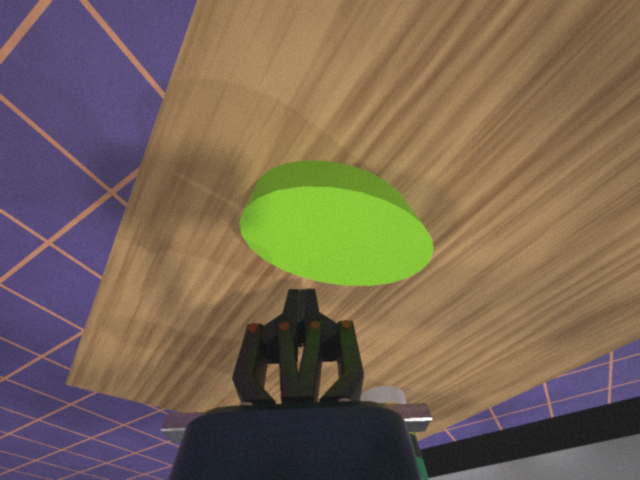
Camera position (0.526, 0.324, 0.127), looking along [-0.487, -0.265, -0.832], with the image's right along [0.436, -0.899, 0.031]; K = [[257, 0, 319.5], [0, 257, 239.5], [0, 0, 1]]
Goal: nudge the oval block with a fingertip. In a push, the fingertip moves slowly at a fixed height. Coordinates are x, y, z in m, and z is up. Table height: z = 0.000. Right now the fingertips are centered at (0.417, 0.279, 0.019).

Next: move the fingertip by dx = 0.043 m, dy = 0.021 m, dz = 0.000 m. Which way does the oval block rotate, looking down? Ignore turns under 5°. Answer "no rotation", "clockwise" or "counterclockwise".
clockwise

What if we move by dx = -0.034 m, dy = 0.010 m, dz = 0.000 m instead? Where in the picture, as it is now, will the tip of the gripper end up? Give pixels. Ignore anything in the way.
(268, 331)

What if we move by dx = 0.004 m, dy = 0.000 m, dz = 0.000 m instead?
(305, 298)

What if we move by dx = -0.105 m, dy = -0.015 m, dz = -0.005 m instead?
(268, 384)

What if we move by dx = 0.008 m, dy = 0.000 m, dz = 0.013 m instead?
(308, 310)

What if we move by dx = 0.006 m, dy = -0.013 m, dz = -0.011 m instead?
(325, 290)

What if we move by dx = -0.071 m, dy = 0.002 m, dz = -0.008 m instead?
(263, 353)
